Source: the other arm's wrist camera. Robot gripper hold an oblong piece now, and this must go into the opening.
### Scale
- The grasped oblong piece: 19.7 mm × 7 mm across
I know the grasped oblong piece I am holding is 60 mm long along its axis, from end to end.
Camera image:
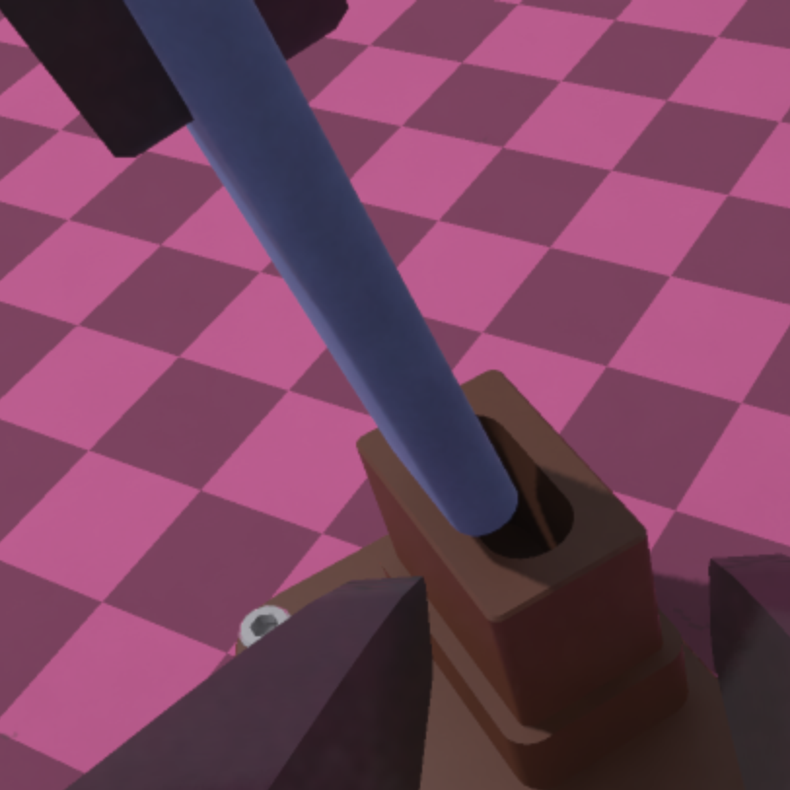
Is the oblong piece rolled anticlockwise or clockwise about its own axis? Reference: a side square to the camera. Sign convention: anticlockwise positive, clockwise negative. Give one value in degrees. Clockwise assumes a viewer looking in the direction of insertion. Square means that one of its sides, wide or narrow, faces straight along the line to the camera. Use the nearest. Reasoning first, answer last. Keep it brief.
Across its bottom, its midline runs from (421, 486) to (479, 445)
Square to the camera, that would run from (419, 484) to (481, 448)
So it's rolled about 7° anticlockwise
=> 7
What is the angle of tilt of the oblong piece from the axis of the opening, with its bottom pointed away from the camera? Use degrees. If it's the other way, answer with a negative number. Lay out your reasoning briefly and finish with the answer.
If it were straight, the oblong piece would be seen about 45° from end-on
It's seen about 42° from end-on
Its top leans 45 - 42 = 3° nearer to the camera, so its bottom points further from the camera
=> 3
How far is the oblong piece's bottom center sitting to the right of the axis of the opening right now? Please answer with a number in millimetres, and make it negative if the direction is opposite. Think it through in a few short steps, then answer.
Bottom at (450, 466), opening at (494, 483)
Gap along the axis ≈ 4.3 mm
Pushed straight in, it lands at (459, 495)
Its miss has a component of 36.5 px to the left
Scale that way ≈ 10.01 px/mm
Offset = 36.5 / 10.01 = 3.6 mm
=> -3.6
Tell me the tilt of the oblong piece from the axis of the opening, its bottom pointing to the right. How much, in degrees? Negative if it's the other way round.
9
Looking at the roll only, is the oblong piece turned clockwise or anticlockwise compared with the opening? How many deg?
0 deg
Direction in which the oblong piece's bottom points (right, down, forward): [0.25, 0.53, 0.81]
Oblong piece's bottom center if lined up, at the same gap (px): (486, 453)
